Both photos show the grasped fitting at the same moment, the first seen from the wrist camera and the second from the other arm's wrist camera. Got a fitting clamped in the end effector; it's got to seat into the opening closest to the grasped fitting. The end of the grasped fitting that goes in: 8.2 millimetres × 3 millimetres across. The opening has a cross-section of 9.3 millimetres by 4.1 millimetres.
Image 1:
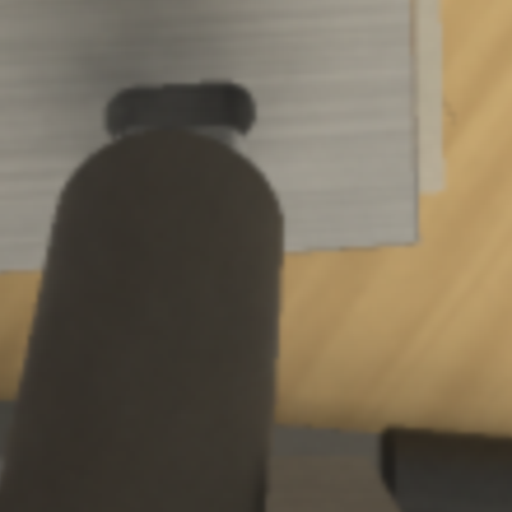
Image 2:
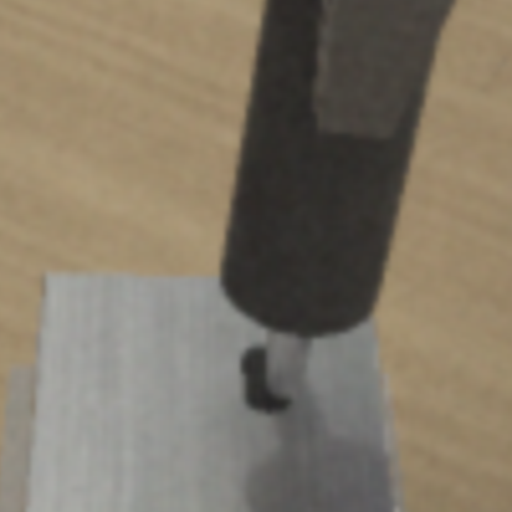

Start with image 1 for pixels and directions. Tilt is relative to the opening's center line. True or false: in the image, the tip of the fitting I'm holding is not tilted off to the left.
True
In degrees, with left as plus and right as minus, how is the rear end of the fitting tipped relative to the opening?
+6°
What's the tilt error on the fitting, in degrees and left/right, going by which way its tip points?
6° right
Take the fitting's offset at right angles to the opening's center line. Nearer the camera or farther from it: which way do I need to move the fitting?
Nearer the camera.
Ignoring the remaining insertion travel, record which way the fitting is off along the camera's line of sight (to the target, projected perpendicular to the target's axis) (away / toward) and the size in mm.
Away, 1.3 mm
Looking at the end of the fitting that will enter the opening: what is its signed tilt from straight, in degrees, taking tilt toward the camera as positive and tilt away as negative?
4°
